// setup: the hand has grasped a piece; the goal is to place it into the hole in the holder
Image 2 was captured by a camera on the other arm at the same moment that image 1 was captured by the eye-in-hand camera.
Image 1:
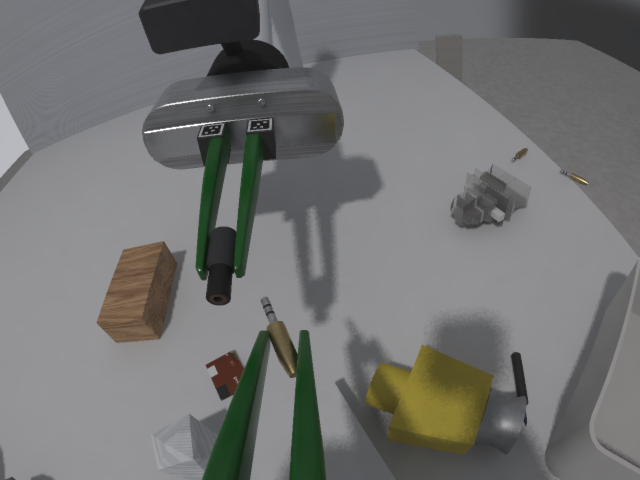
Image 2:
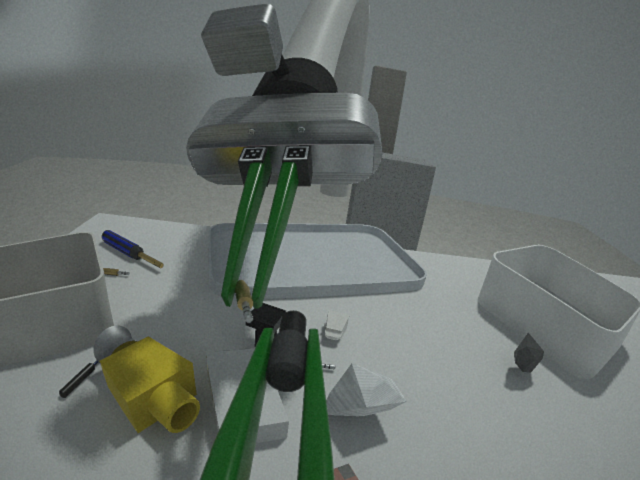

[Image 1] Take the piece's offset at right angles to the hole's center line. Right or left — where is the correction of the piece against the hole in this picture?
Left

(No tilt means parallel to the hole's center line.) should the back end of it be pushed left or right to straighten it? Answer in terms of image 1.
left

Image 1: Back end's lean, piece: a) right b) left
a

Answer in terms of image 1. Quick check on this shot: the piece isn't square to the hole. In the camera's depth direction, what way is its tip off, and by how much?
Away from the camera, 3.8°

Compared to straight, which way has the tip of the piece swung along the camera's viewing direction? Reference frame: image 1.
Away from the camera

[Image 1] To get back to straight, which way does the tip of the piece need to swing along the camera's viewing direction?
Toward the camera
